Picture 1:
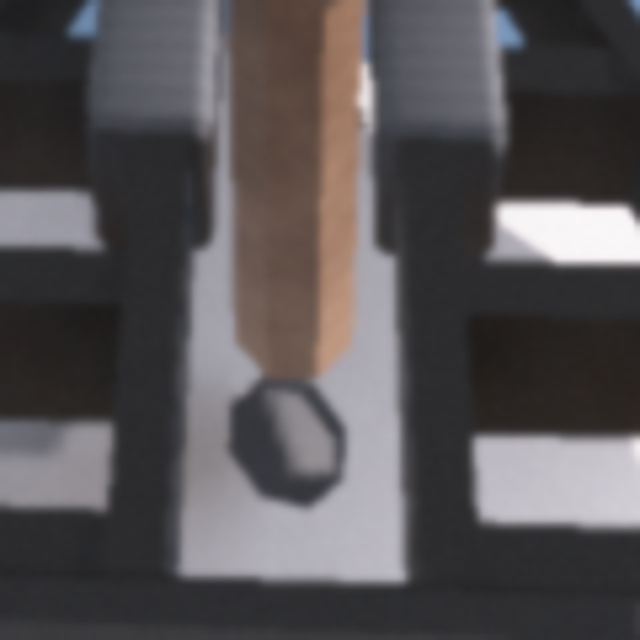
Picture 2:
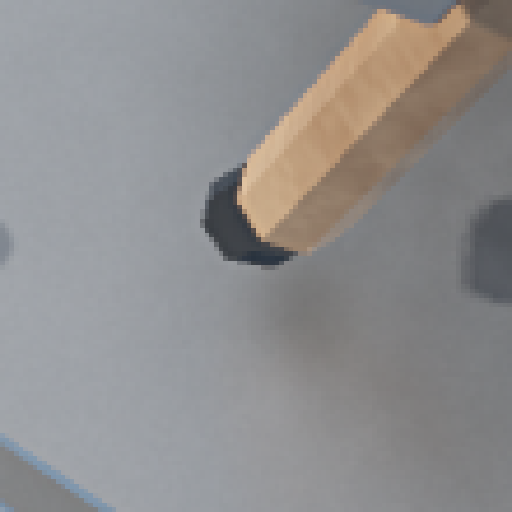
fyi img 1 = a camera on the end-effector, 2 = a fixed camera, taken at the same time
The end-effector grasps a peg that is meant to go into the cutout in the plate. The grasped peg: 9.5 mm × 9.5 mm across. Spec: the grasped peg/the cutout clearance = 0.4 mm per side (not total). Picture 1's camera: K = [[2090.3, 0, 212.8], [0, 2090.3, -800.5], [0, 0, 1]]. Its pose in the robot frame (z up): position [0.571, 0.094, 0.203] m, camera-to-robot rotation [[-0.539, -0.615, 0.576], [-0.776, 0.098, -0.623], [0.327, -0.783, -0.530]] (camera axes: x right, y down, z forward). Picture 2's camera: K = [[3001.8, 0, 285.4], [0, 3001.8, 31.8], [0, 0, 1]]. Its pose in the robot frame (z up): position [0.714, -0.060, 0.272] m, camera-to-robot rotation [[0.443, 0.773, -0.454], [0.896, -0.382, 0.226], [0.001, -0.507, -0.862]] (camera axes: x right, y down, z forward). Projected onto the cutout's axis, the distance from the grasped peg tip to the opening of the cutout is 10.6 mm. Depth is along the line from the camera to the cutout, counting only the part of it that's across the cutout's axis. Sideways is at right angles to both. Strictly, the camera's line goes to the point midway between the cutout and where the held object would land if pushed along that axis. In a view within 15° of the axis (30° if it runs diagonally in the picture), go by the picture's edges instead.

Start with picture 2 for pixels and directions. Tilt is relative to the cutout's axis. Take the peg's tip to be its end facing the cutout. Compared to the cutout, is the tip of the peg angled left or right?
Left.
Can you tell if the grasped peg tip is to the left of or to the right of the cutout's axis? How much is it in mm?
Right, 2.7 mm
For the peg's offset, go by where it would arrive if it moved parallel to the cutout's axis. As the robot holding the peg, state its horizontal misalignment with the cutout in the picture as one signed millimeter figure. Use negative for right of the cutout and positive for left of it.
-2.7 mm
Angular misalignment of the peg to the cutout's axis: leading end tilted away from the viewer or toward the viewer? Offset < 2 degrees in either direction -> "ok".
Away
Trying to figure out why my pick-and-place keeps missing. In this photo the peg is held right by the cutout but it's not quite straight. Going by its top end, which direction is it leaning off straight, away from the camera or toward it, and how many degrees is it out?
Toward the camera, 5°
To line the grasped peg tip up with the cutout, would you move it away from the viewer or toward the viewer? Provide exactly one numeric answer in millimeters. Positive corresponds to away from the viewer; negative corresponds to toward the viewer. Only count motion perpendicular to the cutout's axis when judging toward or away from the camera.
4.1
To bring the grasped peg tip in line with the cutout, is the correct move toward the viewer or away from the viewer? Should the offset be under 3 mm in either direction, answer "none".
Away
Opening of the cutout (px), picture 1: (287, 438)
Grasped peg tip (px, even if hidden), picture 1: (293, 322)
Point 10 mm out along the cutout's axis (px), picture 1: (330, 379)
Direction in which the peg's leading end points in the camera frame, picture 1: [0.02, 0.85, 0.53]
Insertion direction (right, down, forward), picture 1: [-0.33, 0.78, 0.53]
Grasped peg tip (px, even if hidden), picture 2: (292, 200)
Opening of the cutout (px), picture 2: (261, 213)
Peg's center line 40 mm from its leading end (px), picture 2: (474, 6)
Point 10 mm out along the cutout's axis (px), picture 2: (260, 160)
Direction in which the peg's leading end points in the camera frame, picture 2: [-0.34, 0.40, 0.85]
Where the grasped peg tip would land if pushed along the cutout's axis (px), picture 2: (291, 255)
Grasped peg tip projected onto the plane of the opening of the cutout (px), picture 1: (249, 385)
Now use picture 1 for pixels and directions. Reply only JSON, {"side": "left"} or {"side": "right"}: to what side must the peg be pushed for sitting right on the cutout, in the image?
{"side": "right"}
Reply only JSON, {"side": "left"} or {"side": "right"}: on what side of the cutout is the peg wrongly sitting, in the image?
{"side": "left"}
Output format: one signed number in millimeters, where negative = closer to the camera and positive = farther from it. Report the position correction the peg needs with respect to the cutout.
-1.0
